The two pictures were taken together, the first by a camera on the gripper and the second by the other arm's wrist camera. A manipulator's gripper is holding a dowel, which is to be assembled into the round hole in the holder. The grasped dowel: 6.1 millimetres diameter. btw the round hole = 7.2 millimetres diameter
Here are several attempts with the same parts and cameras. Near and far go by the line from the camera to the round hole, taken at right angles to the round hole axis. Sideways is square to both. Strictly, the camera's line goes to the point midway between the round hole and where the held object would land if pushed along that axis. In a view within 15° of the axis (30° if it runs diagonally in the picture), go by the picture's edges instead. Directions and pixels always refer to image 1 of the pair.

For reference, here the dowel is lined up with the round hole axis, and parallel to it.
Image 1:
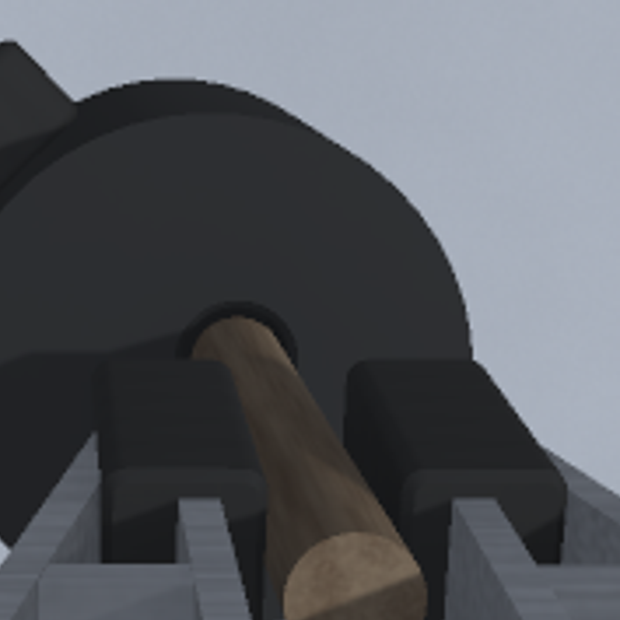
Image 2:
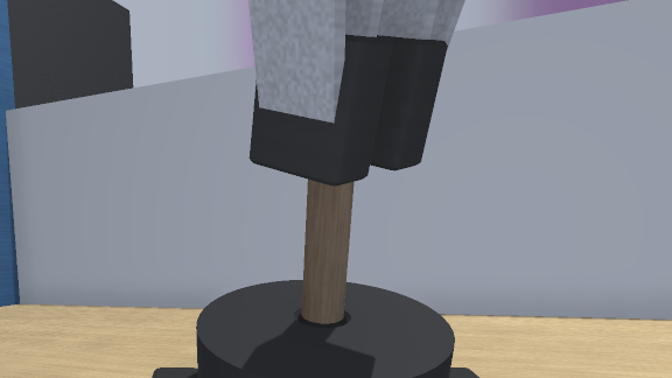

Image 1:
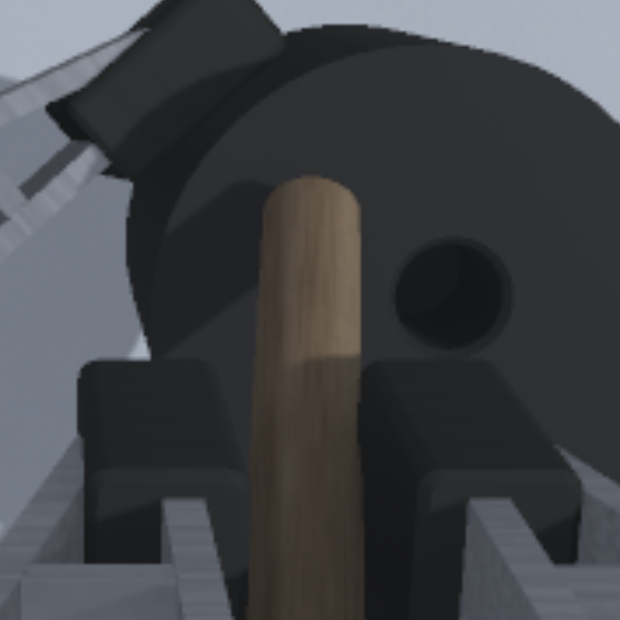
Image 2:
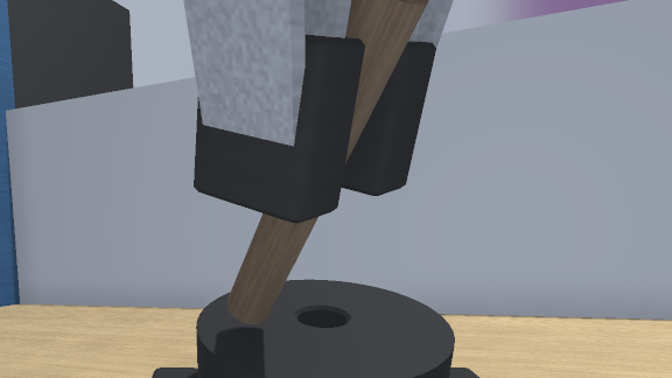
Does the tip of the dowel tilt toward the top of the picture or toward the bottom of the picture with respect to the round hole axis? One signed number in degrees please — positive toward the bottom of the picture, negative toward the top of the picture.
-29.0
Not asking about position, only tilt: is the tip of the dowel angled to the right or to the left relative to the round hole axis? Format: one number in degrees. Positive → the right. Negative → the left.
8.1
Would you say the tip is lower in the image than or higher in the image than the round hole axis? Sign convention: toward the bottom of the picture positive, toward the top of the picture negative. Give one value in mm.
-6.0
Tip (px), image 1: (311, 215)
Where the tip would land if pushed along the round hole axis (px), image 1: (304, 208)

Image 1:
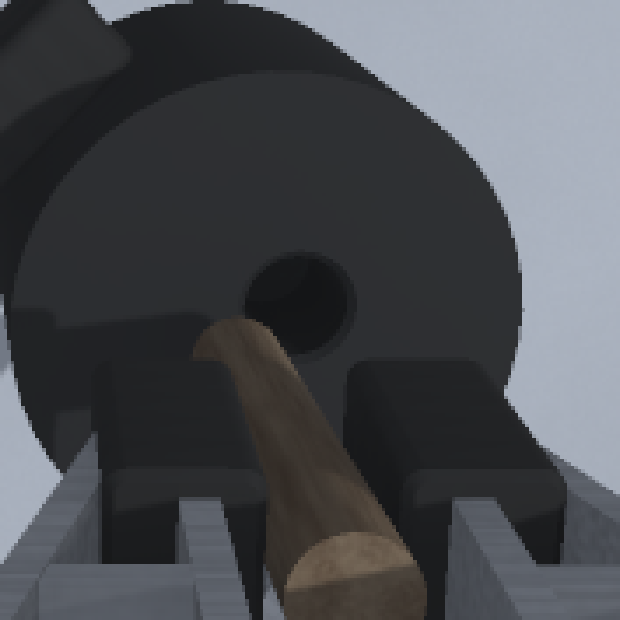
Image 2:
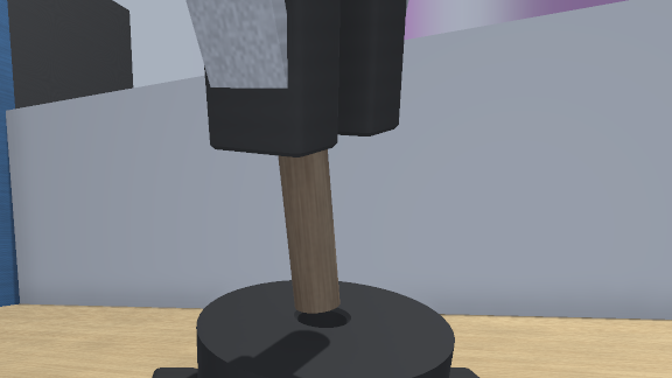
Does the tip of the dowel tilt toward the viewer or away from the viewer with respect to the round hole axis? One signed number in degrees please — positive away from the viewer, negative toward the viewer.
8.1
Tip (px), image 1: (236, 361)
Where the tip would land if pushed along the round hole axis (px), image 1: (226, 341)

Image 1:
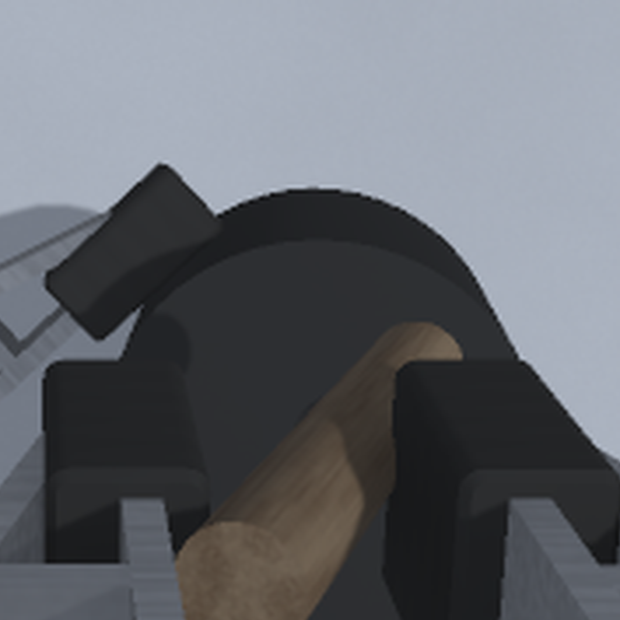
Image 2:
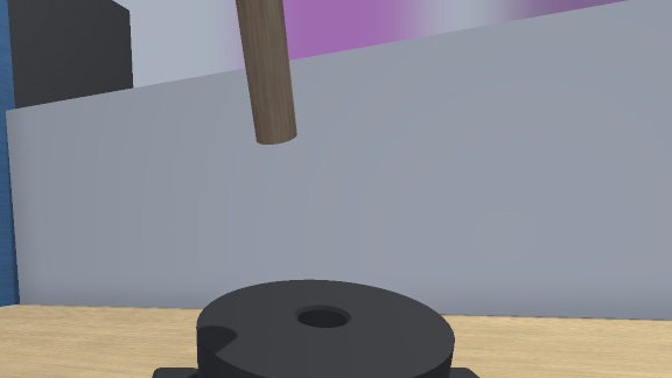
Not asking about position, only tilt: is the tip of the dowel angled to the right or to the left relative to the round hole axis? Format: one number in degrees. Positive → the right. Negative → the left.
14.2
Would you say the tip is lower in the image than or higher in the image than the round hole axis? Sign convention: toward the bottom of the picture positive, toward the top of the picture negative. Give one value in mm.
-12.4
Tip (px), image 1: (417, 366)
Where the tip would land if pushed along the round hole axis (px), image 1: (396, 294)
